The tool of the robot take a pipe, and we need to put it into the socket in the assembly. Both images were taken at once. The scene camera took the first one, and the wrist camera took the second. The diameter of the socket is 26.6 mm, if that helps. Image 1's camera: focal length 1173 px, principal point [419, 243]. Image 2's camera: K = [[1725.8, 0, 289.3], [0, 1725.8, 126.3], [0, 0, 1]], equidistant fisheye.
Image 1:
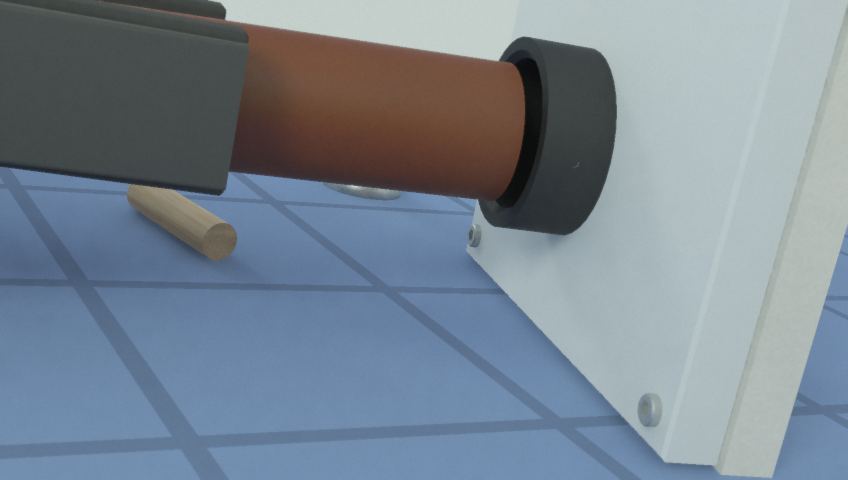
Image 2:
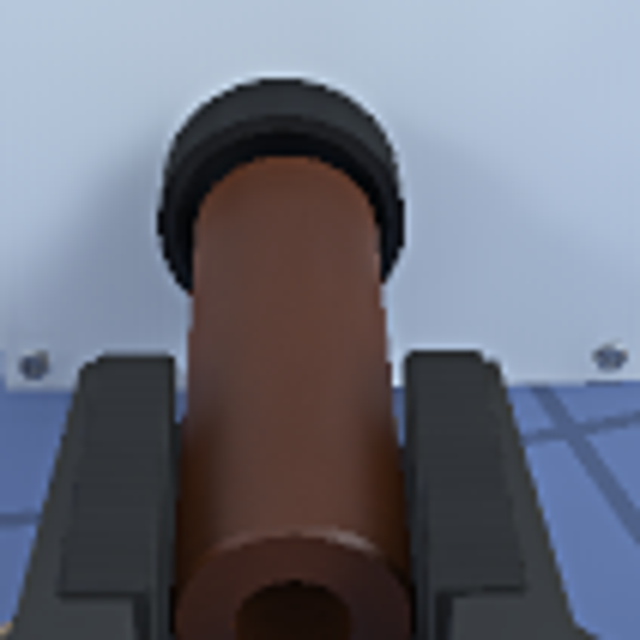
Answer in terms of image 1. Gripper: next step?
It's lined up and straight, so guide it straight in.
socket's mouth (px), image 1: [508, 132]
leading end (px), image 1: [497, 132]
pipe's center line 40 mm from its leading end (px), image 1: [271, 102]
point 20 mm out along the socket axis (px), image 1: [400, 115]
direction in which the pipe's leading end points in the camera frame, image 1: [0.95, 0.09, 0.29]
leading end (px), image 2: [286, 236]
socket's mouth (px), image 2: [281, 227]
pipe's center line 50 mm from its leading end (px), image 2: [290, 460]
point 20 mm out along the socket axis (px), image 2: [282, 303]
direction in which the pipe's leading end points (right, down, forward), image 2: [-0.01, -0.43, 0.90]
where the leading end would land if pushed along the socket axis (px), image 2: [285, 228]
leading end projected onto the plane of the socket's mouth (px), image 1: [509, 133]
